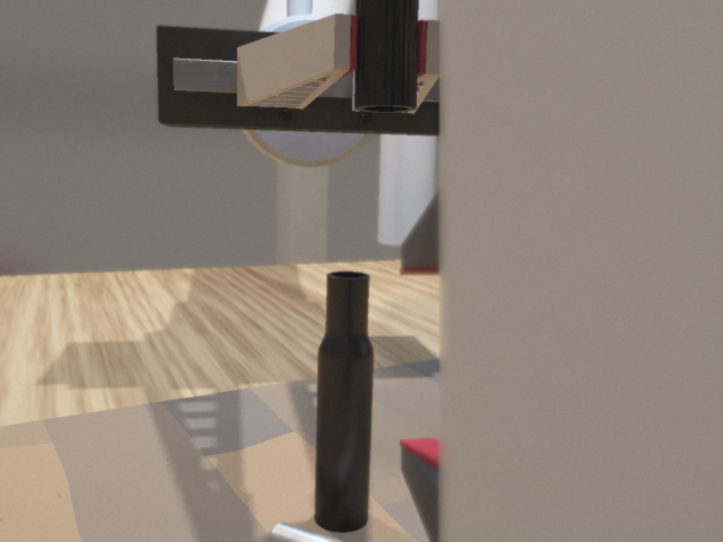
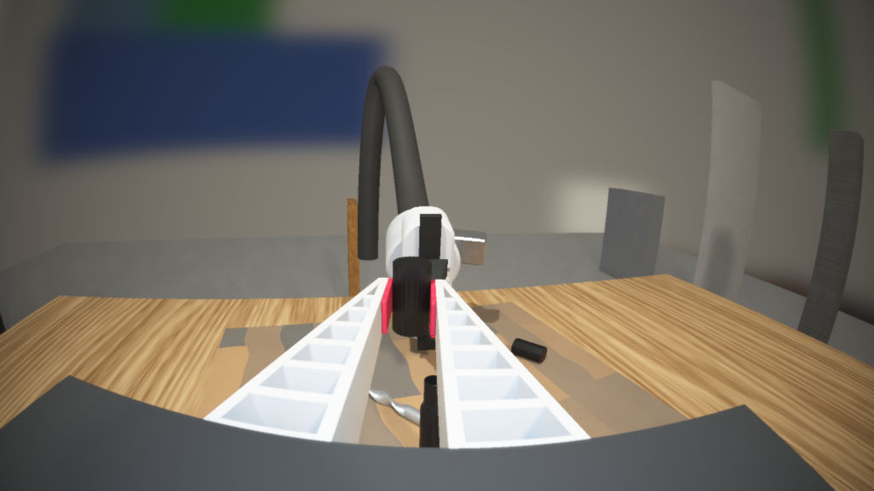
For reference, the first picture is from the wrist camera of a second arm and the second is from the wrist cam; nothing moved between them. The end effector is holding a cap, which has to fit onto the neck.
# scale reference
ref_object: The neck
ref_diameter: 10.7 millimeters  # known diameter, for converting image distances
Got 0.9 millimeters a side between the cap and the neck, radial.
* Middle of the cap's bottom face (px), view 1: (385, 109)
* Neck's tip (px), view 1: (348, 274)
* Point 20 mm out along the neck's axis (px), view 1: (350, 193)
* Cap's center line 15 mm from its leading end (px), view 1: (386, 50)
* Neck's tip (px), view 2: (433, 380)
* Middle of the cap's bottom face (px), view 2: (410, 328)
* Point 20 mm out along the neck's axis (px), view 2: (435, 349)
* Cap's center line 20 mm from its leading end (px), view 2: (411, 287)
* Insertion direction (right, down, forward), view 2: [-0.04, 0.97, 0.23]
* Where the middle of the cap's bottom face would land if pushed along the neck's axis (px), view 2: (409, 400)
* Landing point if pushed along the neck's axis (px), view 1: (379, 262)
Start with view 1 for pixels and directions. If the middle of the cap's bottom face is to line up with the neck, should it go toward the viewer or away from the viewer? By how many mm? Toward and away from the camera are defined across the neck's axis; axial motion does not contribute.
21.4 mm toward
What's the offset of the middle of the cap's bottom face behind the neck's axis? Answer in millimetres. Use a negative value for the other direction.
21.4
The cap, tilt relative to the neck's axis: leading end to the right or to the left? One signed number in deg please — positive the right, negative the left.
1
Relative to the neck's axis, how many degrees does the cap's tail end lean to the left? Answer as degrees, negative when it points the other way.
1
